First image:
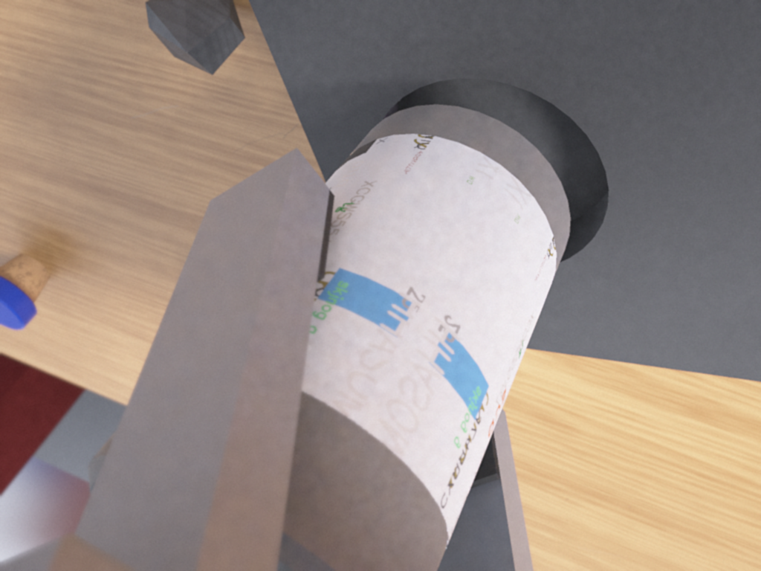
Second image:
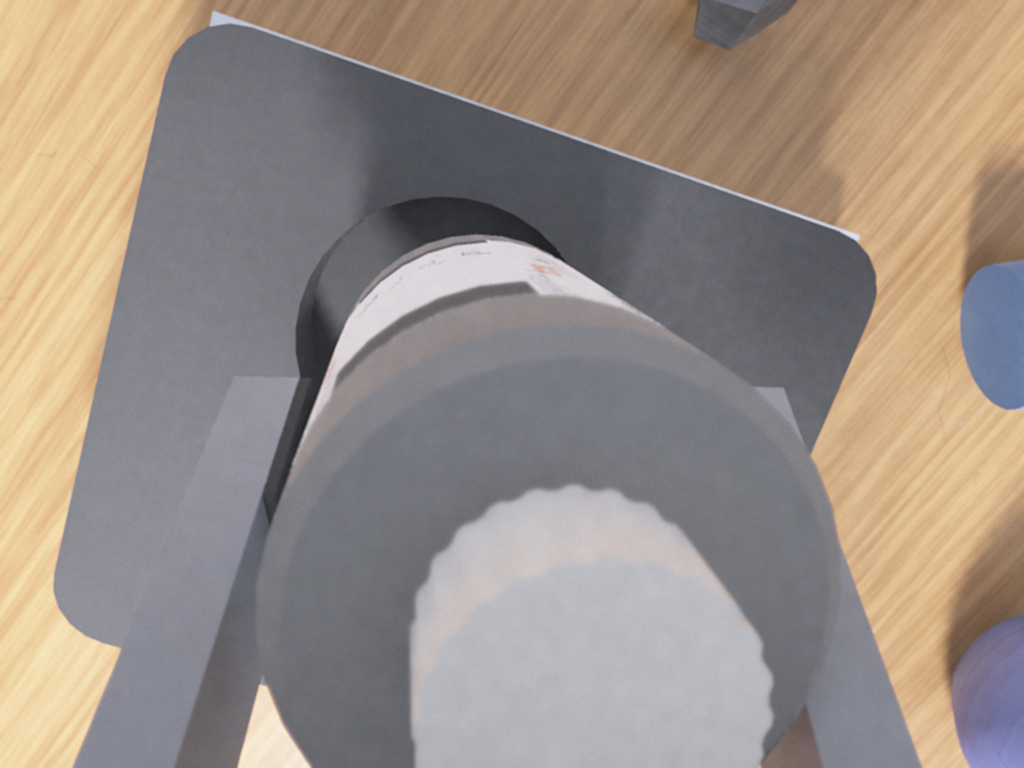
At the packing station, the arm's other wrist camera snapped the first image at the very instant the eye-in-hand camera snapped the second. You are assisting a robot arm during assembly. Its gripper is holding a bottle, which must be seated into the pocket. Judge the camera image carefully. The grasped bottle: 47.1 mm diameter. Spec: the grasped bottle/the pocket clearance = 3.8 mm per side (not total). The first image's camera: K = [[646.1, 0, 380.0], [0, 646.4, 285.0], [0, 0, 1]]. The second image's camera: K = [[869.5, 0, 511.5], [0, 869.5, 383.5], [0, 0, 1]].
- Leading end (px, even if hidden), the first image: (458, 202)
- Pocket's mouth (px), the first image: (483, 186)
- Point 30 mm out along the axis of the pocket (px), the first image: (440, 281)
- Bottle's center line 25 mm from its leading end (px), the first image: (411, 281)
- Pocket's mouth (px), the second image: (444, 347)
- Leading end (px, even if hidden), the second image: (477, 373)
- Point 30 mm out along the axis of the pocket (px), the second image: (436, 389)
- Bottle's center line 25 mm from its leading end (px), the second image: (491, 414)
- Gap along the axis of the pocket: 13.2 mm
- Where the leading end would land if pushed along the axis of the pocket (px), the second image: (477, 356)
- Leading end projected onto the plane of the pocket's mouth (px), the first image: (477, 164)

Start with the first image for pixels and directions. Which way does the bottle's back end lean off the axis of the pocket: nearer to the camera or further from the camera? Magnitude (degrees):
3° nearer

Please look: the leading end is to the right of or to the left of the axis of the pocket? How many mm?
3.3 mm left

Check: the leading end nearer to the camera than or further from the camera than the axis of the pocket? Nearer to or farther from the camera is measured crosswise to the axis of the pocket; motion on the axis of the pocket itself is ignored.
Nearer

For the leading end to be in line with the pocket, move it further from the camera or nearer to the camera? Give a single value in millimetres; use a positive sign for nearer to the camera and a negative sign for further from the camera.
-5.3

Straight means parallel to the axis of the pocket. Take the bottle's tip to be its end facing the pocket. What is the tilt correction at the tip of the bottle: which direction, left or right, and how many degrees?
Left, 4°

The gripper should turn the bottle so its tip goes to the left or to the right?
So the tip goes to the left.

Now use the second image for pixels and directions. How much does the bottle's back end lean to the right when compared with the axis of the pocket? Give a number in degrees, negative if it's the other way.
+5
